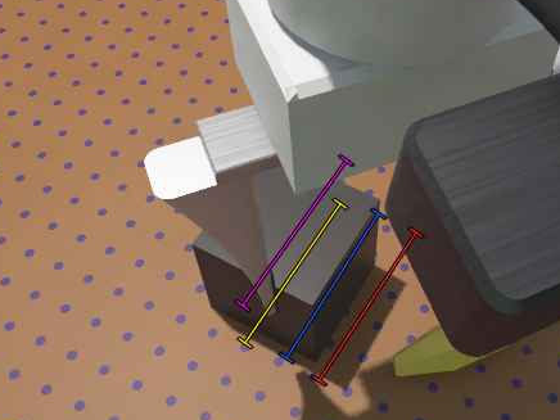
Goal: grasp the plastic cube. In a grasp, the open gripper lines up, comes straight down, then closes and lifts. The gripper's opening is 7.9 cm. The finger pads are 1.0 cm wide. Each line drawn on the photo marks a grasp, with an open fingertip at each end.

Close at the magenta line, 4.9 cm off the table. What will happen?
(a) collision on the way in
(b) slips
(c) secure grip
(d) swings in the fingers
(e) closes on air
c
